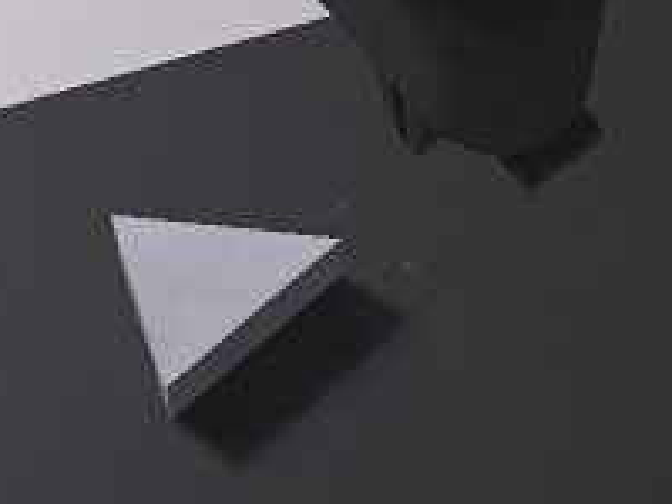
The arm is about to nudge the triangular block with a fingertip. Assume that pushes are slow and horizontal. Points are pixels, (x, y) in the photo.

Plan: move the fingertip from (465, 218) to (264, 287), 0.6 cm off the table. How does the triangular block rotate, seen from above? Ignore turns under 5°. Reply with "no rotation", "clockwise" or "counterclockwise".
no rotation
